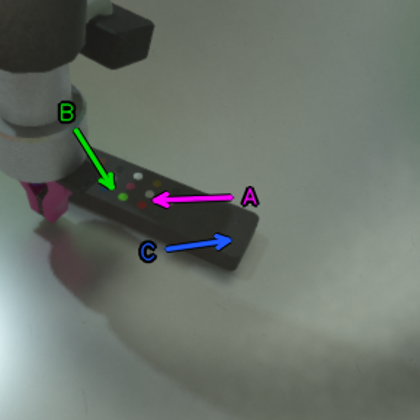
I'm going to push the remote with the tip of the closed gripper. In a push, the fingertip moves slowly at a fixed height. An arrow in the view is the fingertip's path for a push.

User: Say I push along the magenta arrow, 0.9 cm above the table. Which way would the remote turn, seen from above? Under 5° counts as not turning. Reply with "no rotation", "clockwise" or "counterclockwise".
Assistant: clockwise
